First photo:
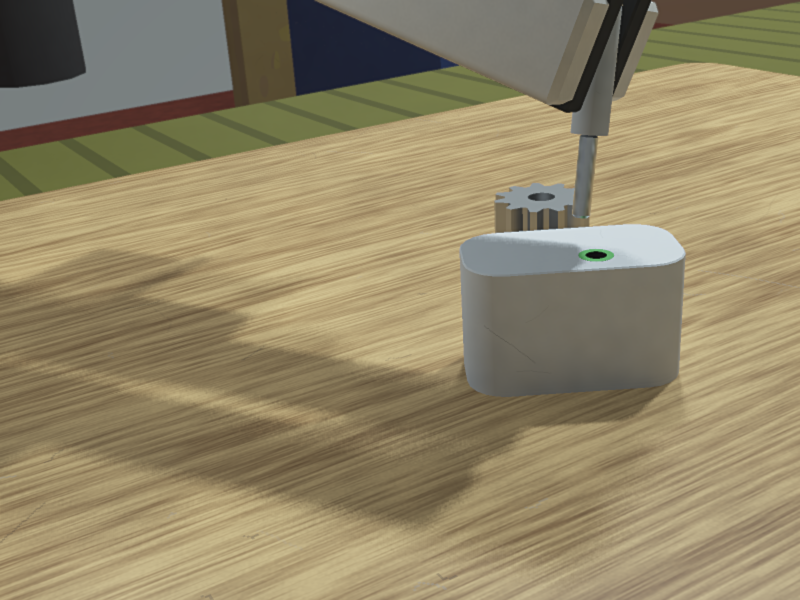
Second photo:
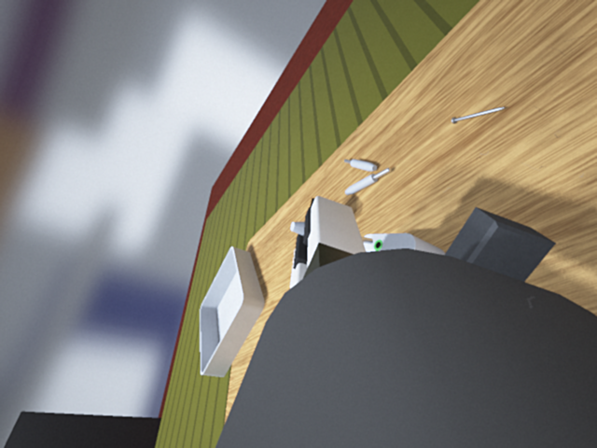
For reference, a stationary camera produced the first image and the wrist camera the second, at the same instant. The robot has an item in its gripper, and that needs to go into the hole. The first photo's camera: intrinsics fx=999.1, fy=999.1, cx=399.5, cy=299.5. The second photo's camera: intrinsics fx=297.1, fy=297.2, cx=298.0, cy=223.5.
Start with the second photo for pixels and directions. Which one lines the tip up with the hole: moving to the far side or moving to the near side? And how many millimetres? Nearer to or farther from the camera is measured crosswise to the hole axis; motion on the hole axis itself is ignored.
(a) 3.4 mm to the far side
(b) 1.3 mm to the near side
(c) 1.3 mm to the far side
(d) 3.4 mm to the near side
a

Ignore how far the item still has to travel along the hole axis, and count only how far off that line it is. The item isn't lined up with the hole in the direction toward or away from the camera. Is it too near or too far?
Too near

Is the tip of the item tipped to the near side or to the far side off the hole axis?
Near side

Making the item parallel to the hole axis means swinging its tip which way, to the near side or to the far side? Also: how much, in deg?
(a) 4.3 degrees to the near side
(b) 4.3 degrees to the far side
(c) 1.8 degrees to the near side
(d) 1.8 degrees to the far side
b

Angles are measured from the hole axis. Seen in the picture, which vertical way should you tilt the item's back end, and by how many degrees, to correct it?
Up, 10.8°

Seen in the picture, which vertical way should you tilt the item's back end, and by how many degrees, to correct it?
Up, 10.8°

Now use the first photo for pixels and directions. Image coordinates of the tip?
x=580, y=217

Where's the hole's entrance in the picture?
x=596, y=255

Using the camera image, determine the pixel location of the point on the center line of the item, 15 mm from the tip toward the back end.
x=587, y=148

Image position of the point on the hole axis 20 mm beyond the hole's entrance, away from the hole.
x=597, y=167

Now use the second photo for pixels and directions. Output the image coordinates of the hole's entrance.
x=378, y=245

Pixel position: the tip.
x=371, y=241

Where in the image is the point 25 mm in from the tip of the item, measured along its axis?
x=337, y=235

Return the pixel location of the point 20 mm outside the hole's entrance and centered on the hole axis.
x=355, y=235

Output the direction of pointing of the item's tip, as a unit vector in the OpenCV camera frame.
[0.91, 0.18, 0.36]

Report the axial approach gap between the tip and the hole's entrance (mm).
8.9

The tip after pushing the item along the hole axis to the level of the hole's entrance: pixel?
x=381, y=245

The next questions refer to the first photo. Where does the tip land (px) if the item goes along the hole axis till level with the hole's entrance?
x=580, y=255

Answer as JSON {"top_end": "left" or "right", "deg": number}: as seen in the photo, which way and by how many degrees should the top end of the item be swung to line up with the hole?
{"top_end": "left", "deg": 5.1}
